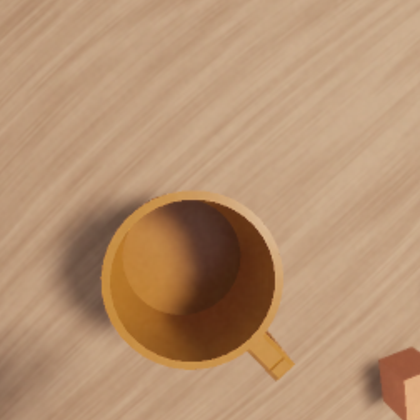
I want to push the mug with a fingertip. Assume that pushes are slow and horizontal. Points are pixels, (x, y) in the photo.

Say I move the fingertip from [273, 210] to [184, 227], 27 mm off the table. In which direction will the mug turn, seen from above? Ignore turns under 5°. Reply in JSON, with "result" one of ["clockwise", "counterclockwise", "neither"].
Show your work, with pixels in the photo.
In the photo, it goes mostly left.
The center of mass is at [194, 274].
The push's line passes above the center of mass.
Pushing left, above the center of mass, turns it counterclockwise.
Answer: {"result": "counterclockwise"}
